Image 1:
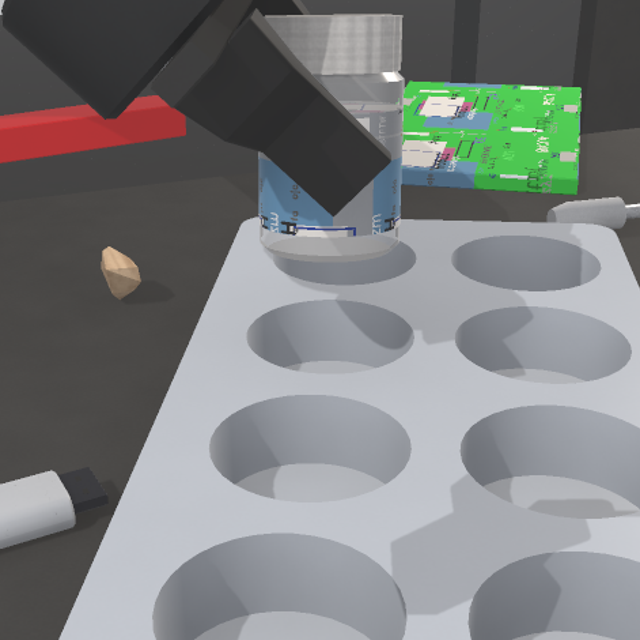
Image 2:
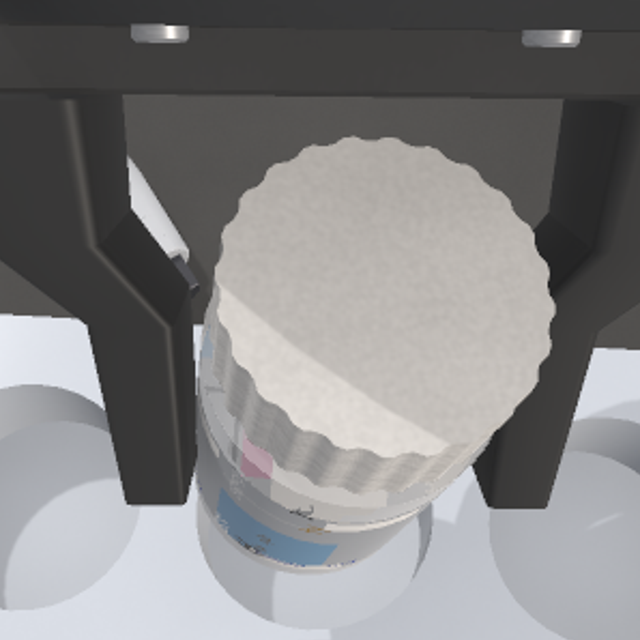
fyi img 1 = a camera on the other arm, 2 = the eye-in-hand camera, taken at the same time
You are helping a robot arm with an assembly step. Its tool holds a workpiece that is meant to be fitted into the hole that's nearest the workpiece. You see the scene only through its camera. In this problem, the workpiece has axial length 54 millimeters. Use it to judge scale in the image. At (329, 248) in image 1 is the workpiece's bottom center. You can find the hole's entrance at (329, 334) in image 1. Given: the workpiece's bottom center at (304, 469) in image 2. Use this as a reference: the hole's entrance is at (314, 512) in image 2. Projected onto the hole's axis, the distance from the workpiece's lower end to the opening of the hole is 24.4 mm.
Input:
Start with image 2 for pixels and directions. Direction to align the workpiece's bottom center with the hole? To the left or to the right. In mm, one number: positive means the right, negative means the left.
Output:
+1.6
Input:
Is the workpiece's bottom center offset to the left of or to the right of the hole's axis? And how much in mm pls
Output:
1.6 mm left
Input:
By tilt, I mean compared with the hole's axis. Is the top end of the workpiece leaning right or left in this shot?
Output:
Right.
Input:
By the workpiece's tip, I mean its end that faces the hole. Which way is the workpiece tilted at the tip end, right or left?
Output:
Left
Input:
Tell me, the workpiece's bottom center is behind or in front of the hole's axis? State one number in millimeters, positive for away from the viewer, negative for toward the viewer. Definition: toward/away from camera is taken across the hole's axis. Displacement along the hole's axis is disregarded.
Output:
+0.3
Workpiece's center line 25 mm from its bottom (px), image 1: (330, 145)
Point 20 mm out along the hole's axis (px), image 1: (330, 262)
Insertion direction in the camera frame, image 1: [0.02, 0.88, 0.47]
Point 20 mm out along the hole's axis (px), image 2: (314, 479)
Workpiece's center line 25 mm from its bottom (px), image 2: (333, 408)
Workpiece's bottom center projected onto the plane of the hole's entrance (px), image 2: (305, 510)
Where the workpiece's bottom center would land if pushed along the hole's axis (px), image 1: (328, 337)
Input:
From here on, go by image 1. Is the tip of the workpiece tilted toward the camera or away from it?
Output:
toward
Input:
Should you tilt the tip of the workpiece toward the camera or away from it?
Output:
away
